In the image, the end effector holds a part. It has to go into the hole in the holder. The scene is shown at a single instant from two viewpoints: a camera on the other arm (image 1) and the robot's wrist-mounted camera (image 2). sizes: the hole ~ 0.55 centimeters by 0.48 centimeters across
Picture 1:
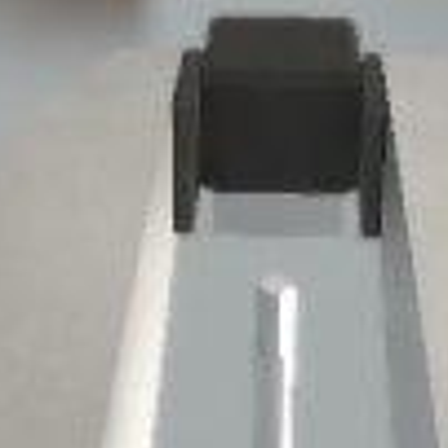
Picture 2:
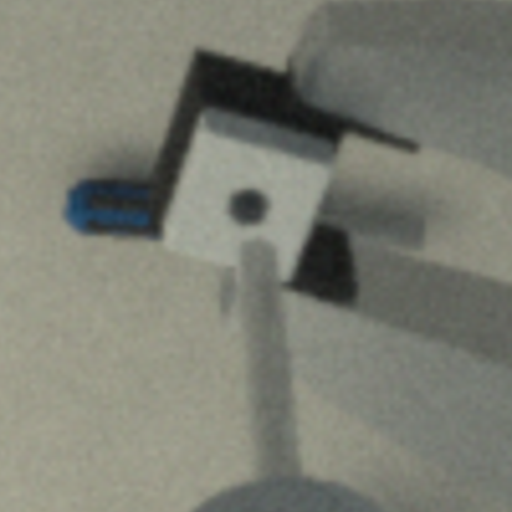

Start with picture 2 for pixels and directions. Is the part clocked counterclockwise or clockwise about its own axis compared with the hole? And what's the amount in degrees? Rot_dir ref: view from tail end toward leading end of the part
Can't tell exactly from this view: probably between 14° clockwise and 16° counterclockwise. A closer look or another angle would help.
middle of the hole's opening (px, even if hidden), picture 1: (278, 206)
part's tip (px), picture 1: (274, 283)
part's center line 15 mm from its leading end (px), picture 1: (272, 375)
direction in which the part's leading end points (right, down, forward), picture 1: [0.03, -0.93, -0.36]
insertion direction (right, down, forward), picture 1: [0.03, -0.93, -0.36]
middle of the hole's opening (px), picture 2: (248, 207)
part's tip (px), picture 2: (255, 253)
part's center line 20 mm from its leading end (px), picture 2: (263, 343)
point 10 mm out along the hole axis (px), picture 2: (252, 246)
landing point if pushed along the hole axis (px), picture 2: (251, 207)
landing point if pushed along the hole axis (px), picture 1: (277, 207)
